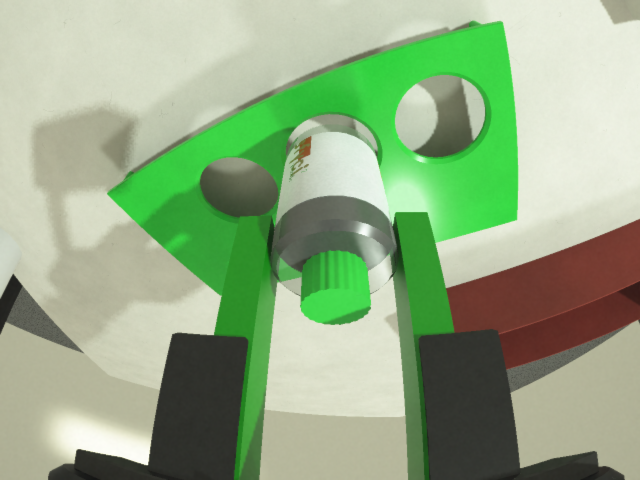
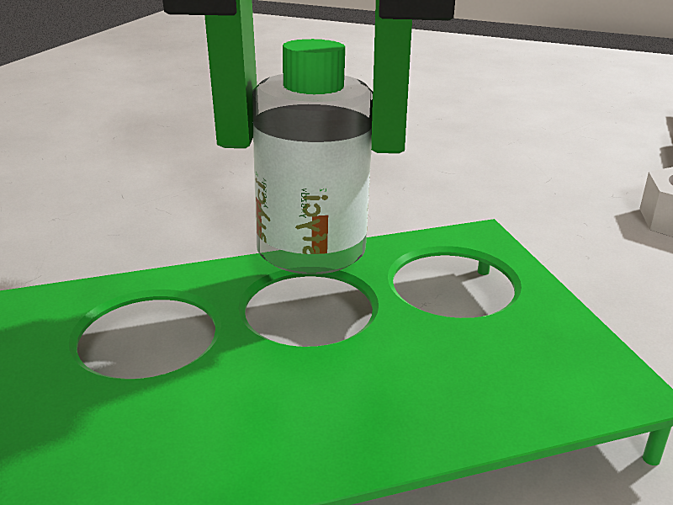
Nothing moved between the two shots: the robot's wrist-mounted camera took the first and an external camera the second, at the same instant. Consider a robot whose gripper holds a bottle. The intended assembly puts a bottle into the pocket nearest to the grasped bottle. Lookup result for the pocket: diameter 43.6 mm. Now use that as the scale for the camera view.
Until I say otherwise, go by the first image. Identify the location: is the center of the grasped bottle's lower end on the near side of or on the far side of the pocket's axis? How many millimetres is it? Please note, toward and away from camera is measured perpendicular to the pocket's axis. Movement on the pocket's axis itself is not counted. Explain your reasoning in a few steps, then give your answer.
The first image: leading end at [331, 162], pocket at [331, 157]
The second image: leading end at [311, 249], pocket at [308, 303]
Let g be the gap along the axis, d the offset away from the first image's camera, and s the offset to the right in the first image
s ≈ -0.2 mm
In the first image it looks 2.1 mm out along the axis: 0.56 g + 0.83 d = 2.1
In the second image it looks 18.1 mm out along the axis: 0.82 g - 0.56 d - 0.09 s = 18.1
Solving: g = 16.3 mm, d = -8.5 mm
So: Near side, 8.5 mm
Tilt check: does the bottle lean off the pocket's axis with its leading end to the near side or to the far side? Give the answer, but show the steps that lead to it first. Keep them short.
If it were straight, the bottle would be seen about 35° from end-on
It's seen about 33° from end-on
Its tail end leans 35 - 33 = 2° to the near side, so its leading end points to the far side
So: Far side
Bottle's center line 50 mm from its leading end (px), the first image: [334, 254]
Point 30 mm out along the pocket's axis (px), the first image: [331, 199]
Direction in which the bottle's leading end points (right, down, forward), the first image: [0.01, -0.73, 0.69]
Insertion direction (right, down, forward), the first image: [0.03, -0.75, 0.66]
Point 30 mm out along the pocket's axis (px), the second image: [307, 225]
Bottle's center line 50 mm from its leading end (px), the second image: [313, 106]
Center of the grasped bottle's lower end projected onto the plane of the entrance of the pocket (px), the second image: [311, 289]
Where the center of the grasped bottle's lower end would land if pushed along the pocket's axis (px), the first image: [331, 141]
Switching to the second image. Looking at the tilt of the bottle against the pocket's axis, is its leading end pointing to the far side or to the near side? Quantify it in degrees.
Near side, 2 deg
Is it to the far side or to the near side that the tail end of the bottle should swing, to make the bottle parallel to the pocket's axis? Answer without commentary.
Near side
